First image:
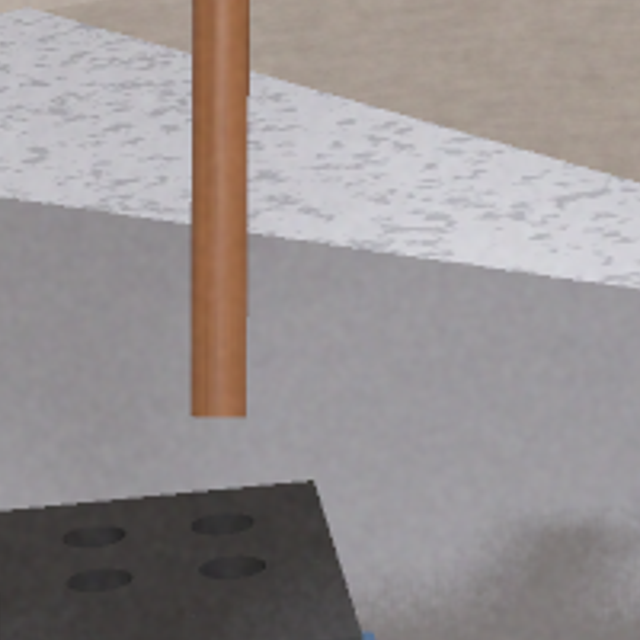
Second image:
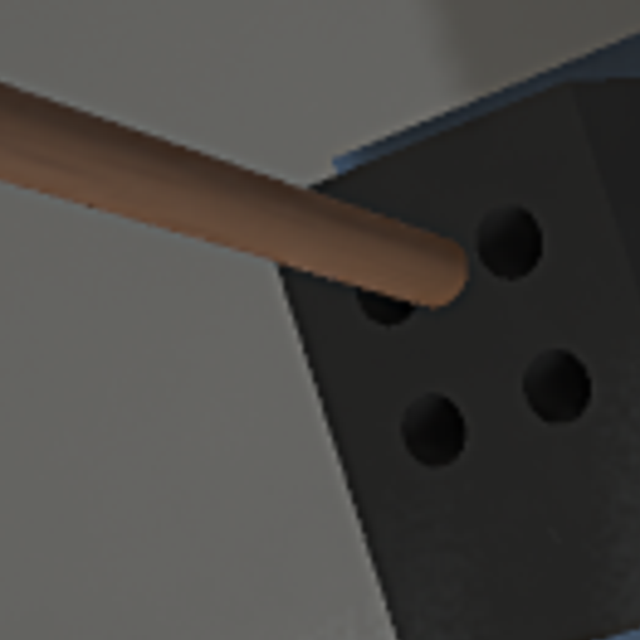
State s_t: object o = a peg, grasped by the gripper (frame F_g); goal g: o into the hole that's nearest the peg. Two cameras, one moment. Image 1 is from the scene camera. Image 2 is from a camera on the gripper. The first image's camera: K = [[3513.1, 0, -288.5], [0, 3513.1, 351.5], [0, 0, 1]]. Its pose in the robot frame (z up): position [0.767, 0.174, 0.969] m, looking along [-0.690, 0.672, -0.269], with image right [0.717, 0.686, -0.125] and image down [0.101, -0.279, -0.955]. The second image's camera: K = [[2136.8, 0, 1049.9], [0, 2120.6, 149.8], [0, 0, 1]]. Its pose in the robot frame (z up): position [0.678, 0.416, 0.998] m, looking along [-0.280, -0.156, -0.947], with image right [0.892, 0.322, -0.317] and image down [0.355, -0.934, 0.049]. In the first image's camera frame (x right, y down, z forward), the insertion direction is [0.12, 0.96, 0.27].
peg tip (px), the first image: (218, 416)
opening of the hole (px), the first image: (222, 524)
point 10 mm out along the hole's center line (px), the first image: (211, 400)
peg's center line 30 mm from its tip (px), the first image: (220, 19)
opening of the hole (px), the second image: (509, 242)
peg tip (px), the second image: (436, 272)
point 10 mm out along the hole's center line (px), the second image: (416, 256)
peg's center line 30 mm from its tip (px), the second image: (80, 157)
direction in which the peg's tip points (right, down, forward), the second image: [0.29, 0.24, 0.93]
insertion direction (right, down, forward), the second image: [0.32, -0.05, 0.95]
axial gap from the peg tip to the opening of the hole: 9.0 mm
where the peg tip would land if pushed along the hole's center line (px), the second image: (519, 257)
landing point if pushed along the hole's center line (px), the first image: (228, 528)
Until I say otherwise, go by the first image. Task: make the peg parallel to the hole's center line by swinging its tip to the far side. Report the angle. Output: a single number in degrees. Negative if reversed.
15.5
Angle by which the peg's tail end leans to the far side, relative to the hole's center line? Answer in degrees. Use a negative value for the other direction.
15.5
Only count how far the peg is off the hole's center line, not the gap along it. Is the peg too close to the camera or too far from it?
Too close
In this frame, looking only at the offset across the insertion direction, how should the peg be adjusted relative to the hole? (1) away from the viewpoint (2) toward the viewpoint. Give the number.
1
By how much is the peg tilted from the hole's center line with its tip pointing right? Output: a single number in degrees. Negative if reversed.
-5.5
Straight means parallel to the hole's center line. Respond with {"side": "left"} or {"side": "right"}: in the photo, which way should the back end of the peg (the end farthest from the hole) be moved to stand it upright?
{"side": "left"}
